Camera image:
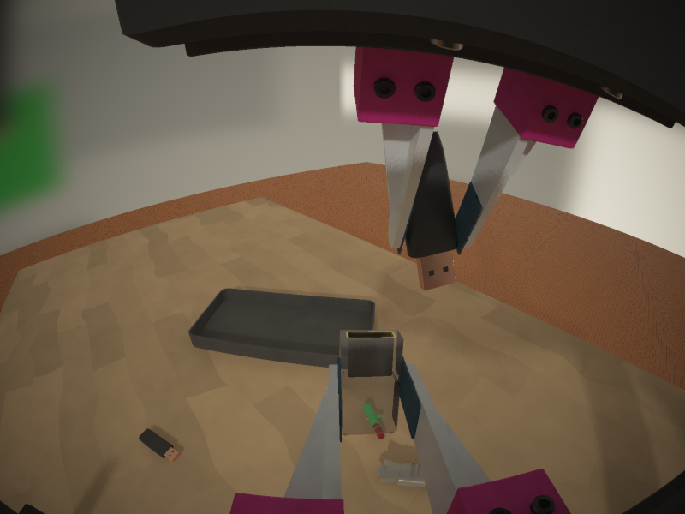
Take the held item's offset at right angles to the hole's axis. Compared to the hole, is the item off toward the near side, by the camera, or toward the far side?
Toward the far side, 25 mm.
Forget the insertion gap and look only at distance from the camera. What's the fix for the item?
Move it toward the camera.
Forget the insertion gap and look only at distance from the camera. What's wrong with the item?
Too far from the camera.
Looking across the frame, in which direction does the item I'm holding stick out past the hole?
To the right.
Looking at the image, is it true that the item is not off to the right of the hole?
No
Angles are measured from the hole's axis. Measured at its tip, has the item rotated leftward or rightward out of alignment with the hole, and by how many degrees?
Rightward, 9.7°
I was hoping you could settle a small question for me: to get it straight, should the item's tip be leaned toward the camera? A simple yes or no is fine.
Yes
